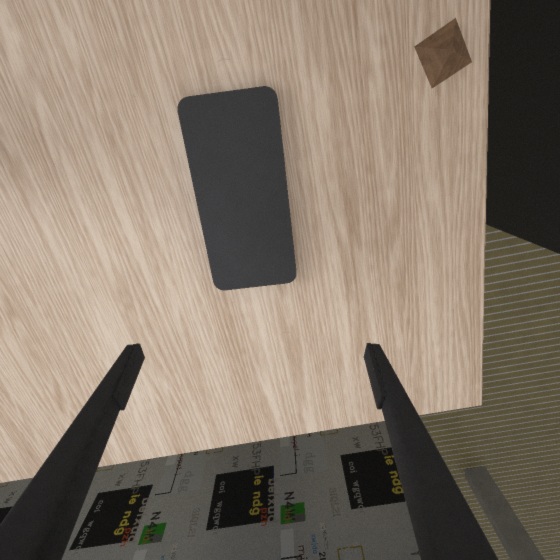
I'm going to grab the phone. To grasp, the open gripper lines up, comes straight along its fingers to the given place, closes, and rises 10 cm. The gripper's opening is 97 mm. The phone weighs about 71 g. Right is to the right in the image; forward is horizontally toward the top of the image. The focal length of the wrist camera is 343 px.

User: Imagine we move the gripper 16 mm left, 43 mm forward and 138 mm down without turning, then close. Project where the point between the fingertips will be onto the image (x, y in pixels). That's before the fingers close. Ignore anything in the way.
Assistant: (242, 199)

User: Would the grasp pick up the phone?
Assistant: Yes

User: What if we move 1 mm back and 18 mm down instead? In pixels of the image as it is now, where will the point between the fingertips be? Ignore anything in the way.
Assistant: (256, 330)

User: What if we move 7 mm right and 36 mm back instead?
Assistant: (271, 414)

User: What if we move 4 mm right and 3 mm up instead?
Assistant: (262, 354)

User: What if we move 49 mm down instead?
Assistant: (259, 301)
